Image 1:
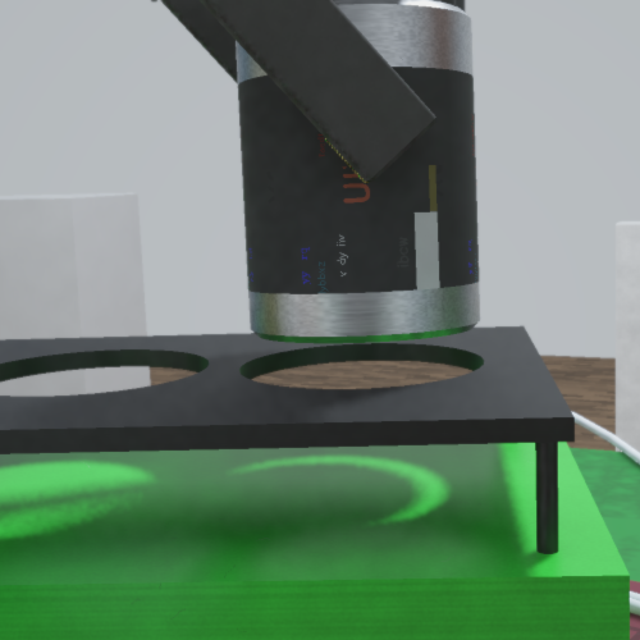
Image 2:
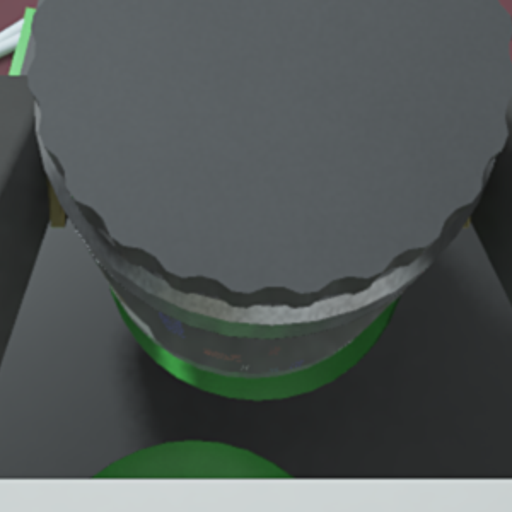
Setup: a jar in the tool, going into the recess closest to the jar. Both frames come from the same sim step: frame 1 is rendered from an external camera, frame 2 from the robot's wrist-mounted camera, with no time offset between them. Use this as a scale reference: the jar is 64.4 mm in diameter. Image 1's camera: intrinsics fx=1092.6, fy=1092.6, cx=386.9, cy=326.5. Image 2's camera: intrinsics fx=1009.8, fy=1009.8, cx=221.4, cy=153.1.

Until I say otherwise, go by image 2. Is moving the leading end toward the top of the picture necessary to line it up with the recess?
No
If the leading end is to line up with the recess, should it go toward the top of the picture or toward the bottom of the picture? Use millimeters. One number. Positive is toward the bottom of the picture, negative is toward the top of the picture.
+1.7
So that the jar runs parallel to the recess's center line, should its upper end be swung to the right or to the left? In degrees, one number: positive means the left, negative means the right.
-2.8
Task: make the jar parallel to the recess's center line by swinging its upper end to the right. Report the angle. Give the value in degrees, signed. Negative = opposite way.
+2.8
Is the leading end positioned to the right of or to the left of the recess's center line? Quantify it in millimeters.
2.0 mm left
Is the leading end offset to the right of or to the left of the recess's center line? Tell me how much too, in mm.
2.0 mm left
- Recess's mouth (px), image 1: [361, 363]
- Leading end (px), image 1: [365, 330]
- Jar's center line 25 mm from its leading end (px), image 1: [362, 241]
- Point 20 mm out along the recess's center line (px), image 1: [359, 292]
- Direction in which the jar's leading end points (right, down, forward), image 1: [0.04, 0.99, 0.10]
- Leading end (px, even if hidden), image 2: [250, 227]
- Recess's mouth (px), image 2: [256, 244]
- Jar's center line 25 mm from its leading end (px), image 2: [254, 198]
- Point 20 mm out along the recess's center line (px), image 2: [264, 223]
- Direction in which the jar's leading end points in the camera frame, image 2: [0.00, 0.30, 0.95]
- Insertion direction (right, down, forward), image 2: [-0.05, 0.30, 0.95]
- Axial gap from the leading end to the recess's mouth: 9.1 mm
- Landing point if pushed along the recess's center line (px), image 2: [247, 236]
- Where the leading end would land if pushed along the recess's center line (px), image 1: [367, 362]
